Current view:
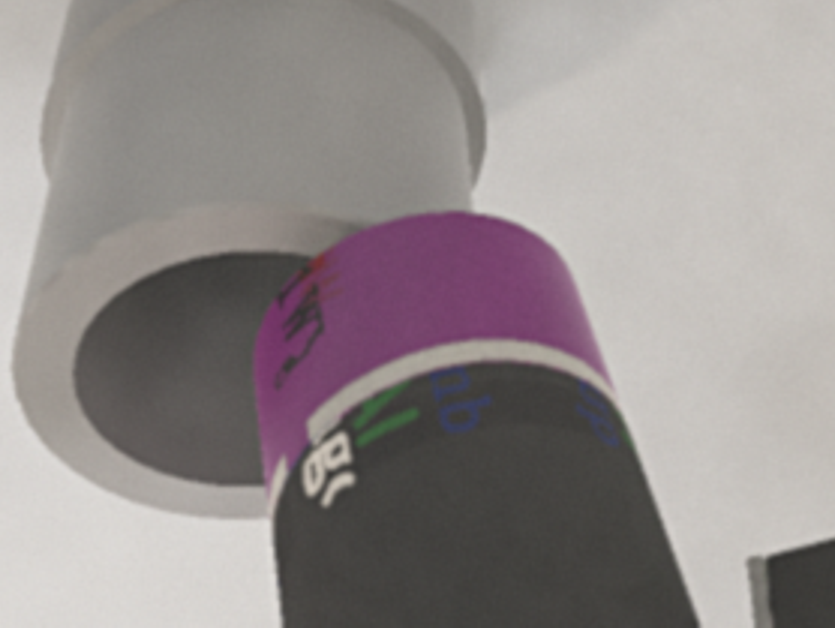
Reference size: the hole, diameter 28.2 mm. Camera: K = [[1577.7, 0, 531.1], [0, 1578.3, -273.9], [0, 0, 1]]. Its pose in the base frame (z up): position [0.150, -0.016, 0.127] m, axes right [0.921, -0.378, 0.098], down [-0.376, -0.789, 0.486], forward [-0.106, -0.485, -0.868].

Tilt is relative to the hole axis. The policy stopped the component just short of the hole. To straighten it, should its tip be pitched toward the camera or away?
Its tip should be pitched toward the camera.
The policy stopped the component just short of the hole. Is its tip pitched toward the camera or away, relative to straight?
Its tip is pitched away from the camera.
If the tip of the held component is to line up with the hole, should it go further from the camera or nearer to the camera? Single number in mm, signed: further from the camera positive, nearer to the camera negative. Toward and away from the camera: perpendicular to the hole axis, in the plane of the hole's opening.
6.1
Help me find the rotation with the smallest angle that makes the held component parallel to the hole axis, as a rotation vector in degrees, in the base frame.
[0, -9, 0]
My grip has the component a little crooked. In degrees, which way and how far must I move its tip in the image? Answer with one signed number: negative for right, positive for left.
-8.0°
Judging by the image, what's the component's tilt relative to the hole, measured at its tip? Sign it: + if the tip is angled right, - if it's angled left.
-8.0°
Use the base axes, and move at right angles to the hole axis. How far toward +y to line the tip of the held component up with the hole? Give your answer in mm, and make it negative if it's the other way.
0.4
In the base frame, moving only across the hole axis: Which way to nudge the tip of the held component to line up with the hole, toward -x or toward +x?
-x
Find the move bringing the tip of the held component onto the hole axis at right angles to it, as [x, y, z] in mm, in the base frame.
[-14.5, 0.4, 0.0]
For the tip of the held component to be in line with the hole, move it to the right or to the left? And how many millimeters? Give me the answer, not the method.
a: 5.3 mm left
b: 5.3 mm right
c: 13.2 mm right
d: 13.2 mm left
d
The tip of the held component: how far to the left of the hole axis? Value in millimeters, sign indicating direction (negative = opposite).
-13.2
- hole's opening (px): (252, 375)
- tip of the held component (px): (419, 337)
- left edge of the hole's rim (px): (73, 381)
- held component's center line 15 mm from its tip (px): (457, 499)
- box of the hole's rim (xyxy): [74, 251, 426, 486]
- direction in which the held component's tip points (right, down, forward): [-0.24, -0.42, 0.88]
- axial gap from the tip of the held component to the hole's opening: 2.0 mm
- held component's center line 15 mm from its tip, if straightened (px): (427, 513)
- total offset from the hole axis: 14.5 mm
